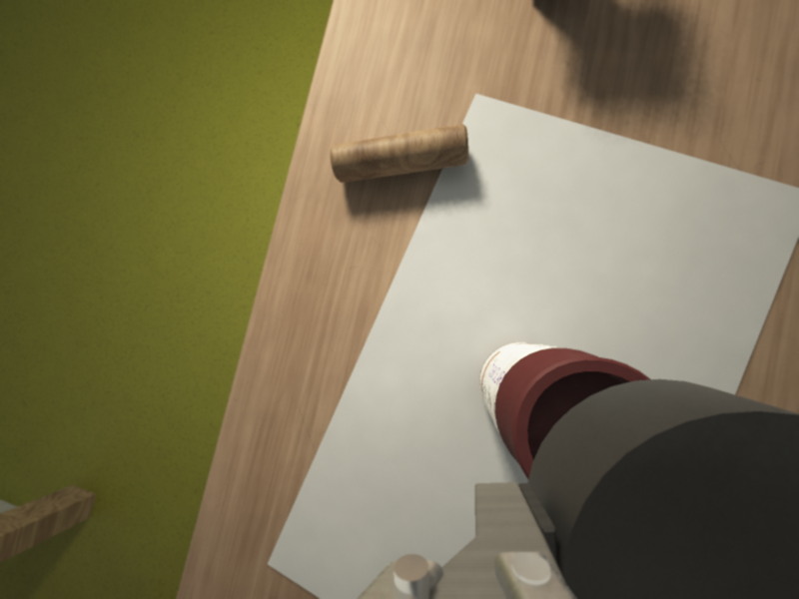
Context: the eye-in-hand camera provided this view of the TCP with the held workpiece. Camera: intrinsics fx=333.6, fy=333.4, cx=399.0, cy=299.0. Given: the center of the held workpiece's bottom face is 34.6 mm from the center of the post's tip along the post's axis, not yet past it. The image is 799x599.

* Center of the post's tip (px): (596, 438)
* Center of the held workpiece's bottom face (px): (664, 513)
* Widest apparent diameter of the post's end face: 173 px
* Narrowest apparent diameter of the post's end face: 154 px
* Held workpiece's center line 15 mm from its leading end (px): (723, 567)
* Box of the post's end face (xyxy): [516, 360, 682, 520]
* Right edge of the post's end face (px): (683, 442)
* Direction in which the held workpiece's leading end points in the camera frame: [0.12, 0.03, 0.99]
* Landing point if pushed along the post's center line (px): (596, 455)
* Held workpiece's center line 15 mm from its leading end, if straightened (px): (719, 560)
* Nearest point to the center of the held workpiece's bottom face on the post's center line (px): (664, 487)
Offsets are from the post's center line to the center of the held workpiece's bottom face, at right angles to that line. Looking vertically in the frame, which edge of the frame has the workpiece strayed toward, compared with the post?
The bottom edge
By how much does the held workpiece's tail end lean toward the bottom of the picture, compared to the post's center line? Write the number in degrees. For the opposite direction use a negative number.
5
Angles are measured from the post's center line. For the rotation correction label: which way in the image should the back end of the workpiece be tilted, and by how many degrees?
Left, 2°
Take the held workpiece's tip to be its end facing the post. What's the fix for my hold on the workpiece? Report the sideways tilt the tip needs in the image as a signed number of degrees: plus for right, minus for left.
2°
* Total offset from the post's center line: 5.3 mm
